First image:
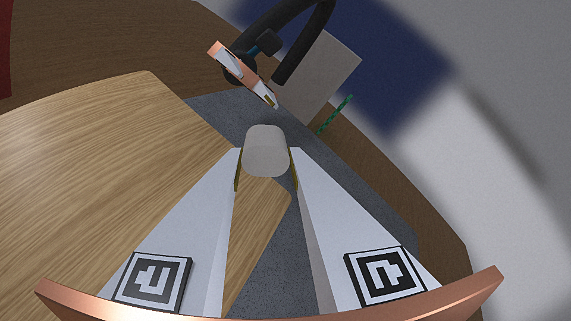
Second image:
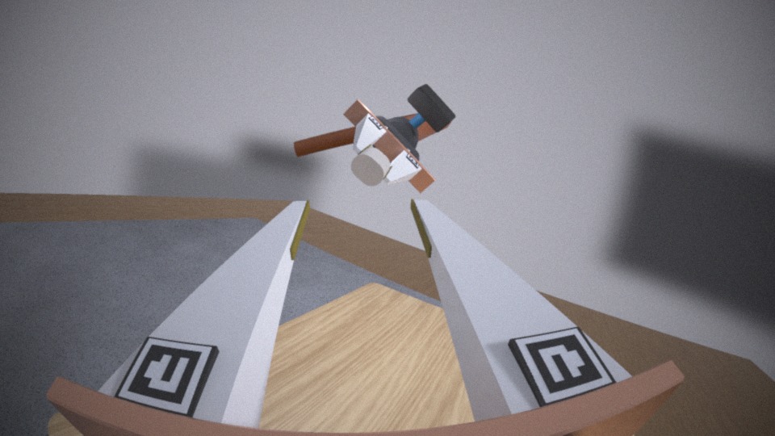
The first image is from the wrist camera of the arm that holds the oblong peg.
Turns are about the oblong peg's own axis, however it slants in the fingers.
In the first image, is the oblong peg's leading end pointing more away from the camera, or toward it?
away
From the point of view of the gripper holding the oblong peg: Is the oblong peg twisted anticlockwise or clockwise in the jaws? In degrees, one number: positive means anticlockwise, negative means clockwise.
-3.9
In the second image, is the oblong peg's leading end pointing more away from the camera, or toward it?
toward
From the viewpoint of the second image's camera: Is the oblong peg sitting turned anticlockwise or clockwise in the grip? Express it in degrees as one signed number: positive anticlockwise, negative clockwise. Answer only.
3.9
